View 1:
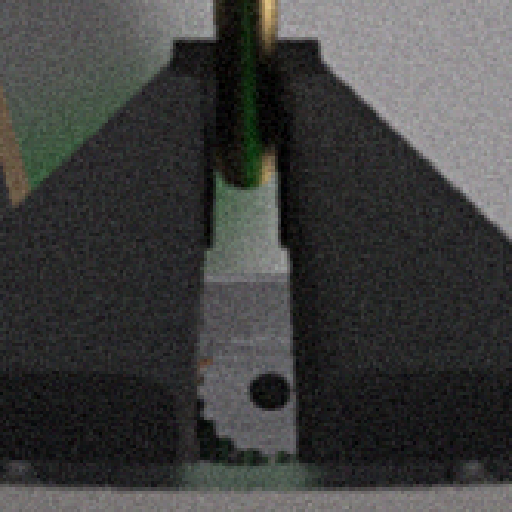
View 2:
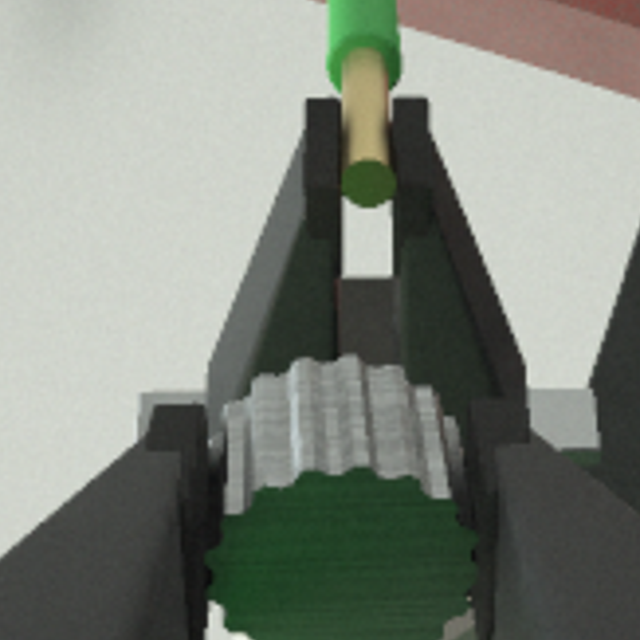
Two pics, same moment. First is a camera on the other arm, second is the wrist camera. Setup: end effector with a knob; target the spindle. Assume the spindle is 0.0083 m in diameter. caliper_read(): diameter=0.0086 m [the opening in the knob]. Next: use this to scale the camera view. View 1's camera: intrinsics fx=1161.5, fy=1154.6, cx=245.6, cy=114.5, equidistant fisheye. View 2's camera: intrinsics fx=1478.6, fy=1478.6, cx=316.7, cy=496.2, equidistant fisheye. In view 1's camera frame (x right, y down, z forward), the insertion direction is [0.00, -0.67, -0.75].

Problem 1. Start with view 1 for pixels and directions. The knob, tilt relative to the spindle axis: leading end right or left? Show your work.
Leading end at [270, 391]
10 mm back along its center line: [266, 415]
If it were straight, that would be at [269, 414]
The difference has a component of 2.6 px left
At about 4.92 px/mm, that's 2.6 / 4.92 = 0.5 mm
Its back end leans asin(0.5 / 10) = 3° that way, so its leading end points right
Answer: Right
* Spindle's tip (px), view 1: [246, 167]
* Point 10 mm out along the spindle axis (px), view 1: [246, 208]
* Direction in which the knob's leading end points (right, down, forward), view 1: [0.05, -0.68, -0.73]
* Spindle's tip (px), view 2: [368, 183]
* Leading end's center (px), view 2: [334, 460]
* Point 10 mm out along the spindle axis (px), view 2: [369, 213]
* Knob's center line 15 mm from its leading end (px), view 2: [341, 550]
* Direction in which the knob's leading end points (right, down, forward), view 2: [-0.04, -0.63, 0.77]
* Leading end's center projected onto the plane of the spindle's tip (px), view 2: [337, 183]
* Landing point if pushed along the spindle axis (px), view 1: [278, 167]

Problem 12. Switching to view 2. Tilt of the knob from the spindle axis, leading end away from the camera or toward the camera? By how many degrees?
Toward, 1°
